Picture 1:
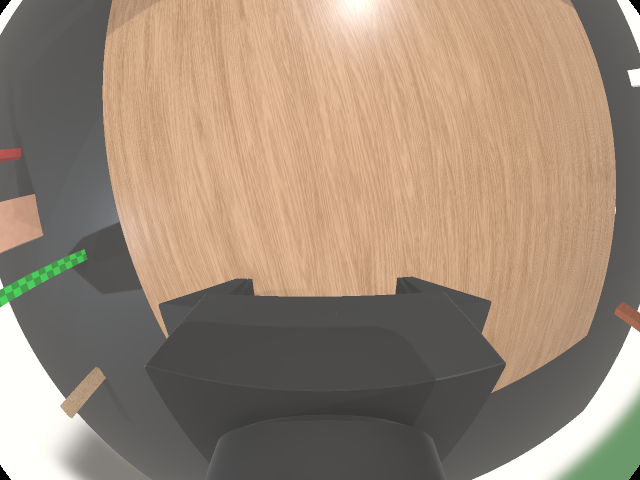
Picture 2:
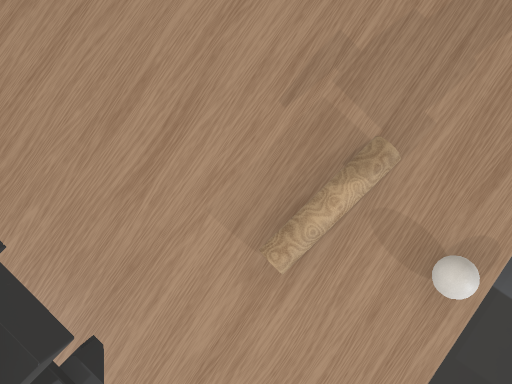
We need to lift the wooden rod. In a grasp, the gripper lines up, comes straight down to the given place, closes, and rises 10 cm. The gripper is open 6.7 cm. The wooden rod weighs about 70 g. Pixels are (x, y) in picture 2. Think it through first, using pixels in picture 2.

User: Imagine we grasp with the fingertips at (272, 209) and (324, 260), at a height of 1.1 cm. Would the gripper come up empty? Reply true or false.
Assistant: Way in: clear.
The fingers overlap it by 2.0 cm from their tips.
Width at the pads: 3.1 cm
Once gripped, the pads press on it head-on.
Weight: about 70 g
Center of mass: (329, 204), 4.0 cm horizontally from the middle of where it's gripped
The pads can hold that.
Answer: false
